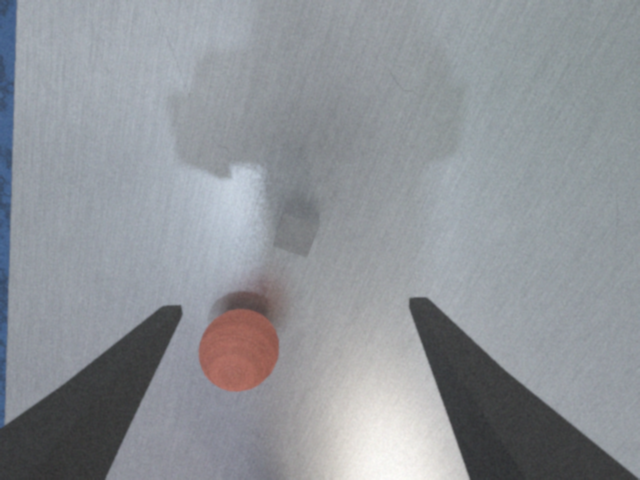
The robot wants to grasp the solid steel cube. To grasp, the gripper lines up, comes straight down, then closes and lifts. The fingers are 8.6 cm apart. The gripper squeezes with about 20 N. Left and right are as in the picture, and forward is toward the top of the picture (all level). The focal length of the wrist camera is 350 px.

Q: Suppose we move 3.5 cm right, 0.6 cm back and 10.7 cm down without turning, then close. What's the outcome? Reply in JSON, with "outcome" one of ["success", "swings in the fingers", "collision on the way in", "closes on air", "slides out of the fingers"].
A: {"outcome": "collision on the way in"}

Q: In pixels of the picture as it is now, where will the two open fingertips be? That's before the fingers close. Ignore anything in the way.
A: [291, 227] and [420, 223]

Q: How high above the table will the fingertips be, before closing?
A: 0.9 cm
